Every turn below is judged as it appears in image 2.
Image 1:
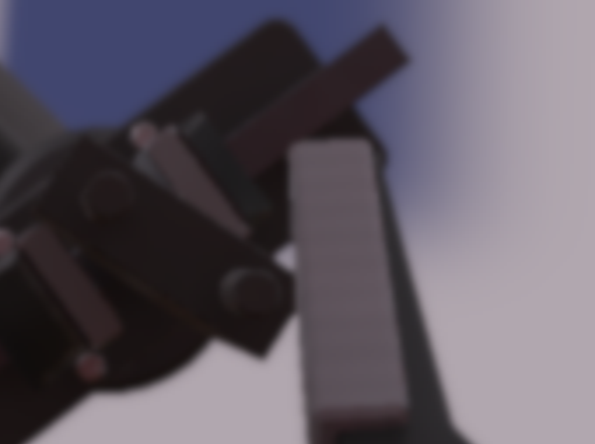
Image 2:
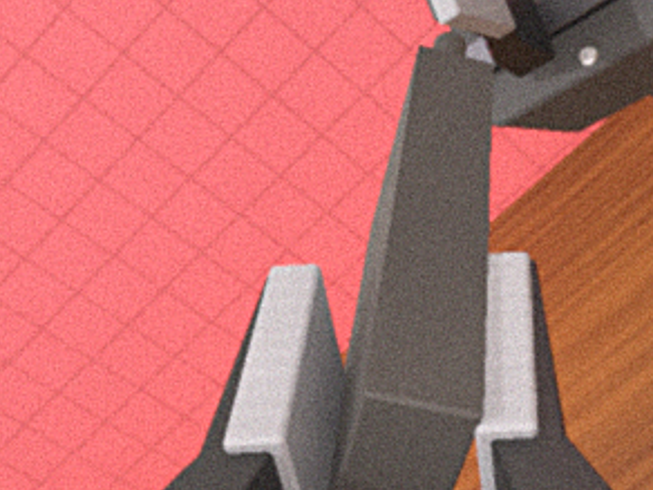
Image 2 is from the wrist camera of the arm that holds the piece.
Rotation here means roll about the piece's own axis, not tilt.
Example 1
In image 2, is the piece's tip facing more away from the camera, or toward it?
away
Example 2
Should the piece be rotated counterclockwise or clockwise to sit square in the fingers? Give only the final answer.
counterclockwise
